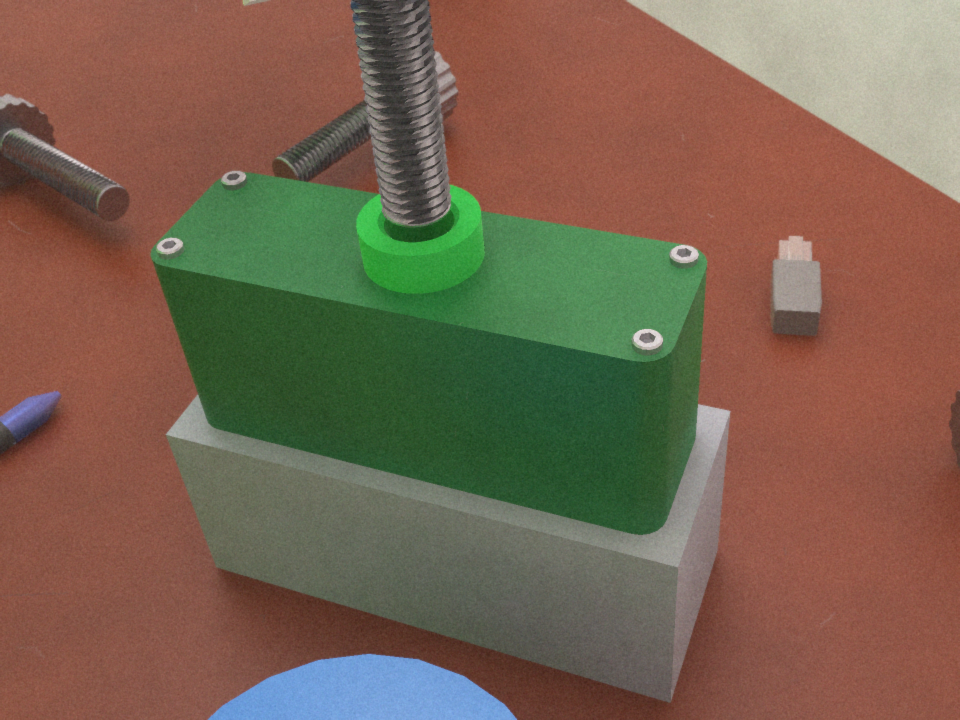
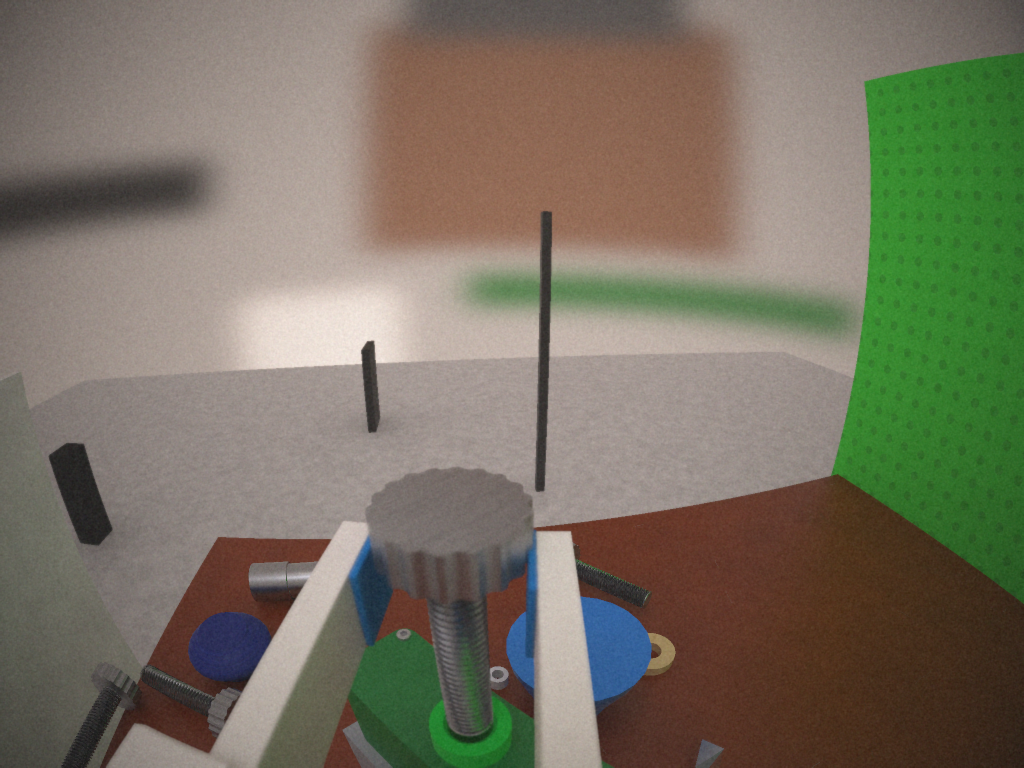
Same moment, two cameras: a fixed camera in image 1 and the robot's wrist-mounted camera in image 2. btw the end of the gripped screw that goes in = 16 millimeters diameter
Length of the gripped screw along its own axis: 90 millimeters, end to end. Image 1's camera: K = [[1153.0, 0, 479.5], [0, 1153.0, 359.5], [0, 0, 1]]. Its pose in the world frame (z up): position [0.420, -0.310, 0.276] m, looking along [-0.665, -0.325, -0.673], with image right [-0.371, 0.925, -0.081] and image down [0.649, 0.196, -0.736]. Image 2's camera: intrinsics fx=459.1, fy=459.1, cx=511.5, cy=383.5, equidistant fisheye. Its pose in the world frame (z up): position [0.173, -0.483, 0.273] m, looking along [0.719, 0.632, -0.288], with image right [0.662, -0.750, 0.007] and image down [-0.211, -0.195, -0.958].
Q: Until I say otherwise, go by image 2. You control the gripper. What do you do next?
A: It's lined up and straight, so guide it straight in.
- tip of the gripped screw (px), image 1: (417, 208)
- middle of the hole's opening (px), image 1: (418, 217)
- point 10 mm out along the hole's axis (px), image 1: (413, 180)
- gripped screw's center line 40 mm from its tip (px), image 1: (395, 45)
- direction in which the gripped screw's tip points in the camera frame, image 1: [0.07, 0.73, 0.67]
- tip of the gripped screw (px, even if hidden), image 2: (469, 719)
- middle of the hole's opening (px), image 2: (470, 722)
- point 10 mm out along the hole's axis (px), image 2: (468, 707)
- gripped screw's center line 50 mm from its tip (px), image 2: (459, 625)
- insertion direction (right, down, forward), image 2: [-0.01, 0.96, 0.29]
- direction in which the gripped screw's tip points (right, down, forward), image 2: [0.00, 0.96, 0.28]
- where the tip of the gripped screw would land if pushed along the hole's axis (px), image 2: (470, 722)
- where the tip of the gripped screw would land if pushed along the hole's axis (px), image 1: (418, 217)
